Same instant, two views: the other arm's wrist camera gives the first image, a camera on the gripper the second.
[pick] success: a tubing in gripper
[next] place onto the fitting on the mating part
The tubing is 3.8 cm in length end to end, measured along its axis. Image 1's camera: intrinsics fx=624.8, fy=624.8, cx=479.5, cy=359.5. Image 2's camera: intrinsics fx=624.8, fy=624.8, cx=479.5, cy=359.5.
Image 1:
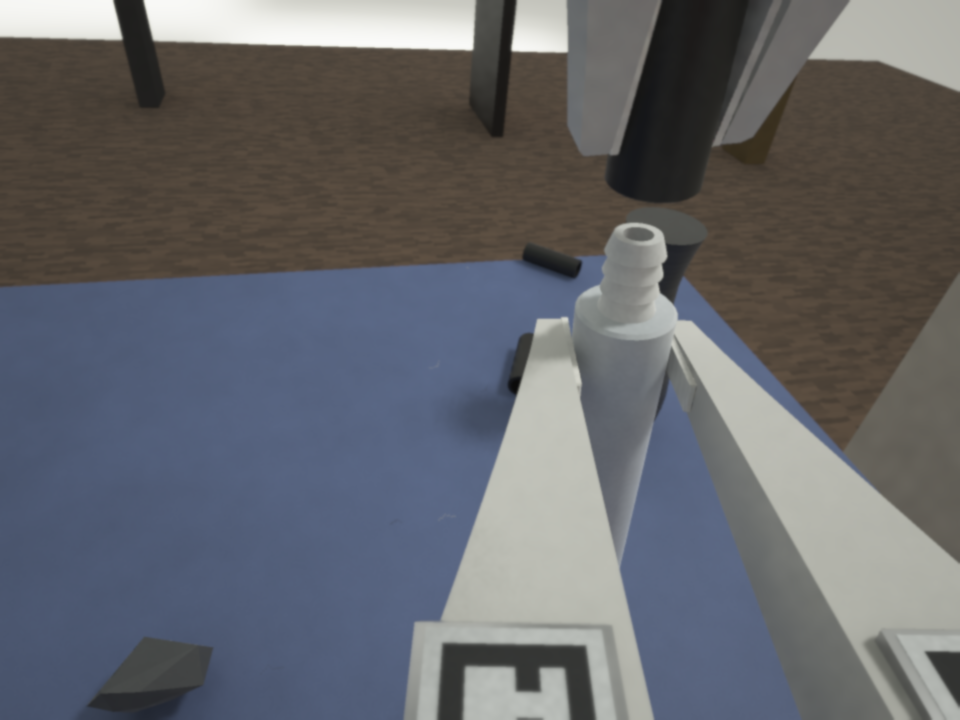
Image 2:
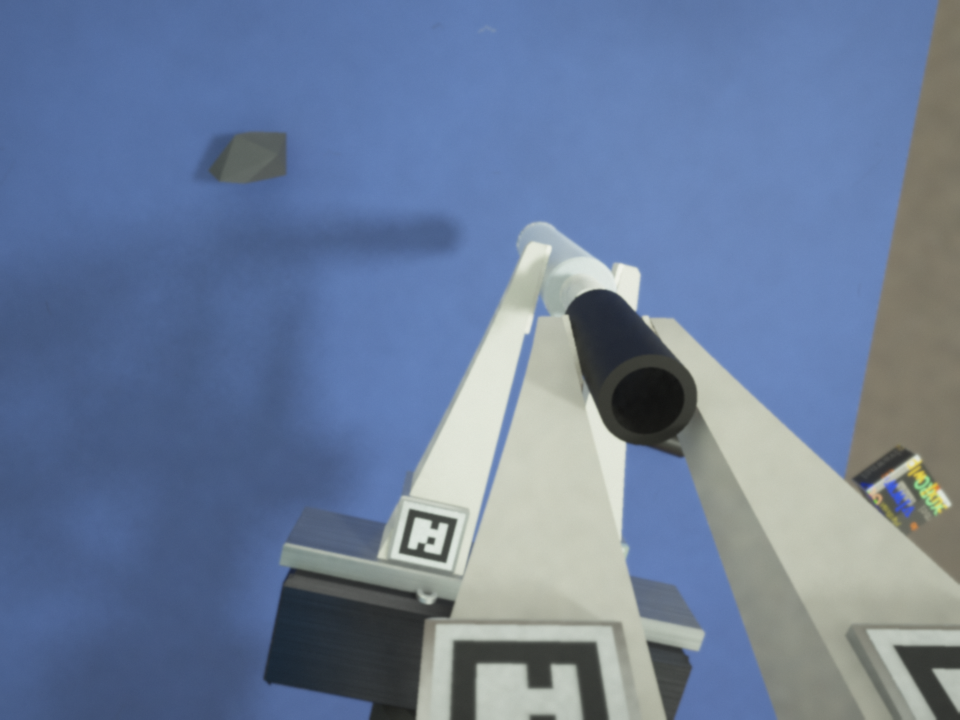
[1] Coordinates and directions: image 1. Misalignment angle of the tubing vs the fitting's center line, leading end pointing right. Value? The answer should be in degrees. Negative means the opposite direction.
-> -1
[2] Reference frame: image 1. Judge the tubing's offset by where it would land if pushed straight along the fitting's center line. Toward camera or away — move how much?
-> 1.2 mm away from the camera.
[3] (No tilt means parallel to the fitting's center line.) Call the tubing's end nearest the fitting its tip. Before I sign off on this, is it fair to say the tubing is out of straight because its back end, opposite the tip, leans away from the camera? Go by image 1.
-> No
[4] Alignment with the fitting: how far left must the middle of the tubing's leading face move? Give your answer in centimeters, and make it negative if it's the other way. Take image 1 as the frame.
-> 0.07
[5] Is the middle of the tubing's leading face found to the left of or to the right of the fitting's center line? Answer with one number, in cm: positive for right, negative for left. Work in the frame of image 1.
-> 0.07
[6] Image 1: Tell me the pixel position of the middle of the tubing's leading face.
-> [652, 182]
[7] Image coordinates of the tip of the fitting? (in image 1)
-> [638, 234]
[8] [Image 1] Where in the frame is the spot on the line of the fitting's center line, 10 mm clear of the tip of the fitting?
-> [649, 168]
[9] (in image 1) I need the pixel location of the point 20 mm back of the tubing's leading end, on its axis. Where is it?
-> [683, 21]
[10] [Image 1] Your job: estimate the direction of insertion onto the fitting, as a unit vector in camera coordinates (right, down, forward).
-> [0.01, 0.78, 0.62]
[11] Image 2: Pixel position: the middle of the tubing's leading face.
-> [597, 322]
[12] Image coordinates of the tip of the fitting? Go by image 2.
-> [590, 305]
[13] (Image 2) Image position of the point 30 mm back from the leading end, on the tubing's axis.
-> [633, 378]
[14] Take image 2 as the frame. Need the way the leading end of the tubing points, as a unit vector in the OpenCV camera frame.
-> [0.00, -0.33, 0.94]
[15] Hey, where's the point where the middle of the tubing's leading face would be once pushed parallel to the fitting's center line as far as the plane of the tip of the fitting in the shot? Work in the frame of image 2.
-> [589, 312]
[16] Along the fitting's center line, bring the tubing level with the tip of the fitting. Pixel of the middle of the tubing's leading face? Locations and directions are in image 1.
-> [642, 238]
